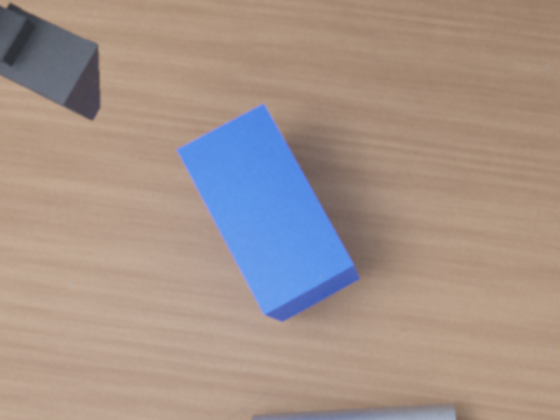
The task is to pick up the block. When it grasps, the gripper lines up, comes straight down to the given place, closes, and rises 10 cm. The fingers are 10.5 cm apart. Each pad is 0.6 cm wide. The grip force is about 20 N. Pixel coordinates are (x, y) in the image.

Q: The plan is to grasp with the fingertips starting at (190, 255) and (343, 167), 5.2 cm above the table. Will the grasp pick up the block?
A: Yes
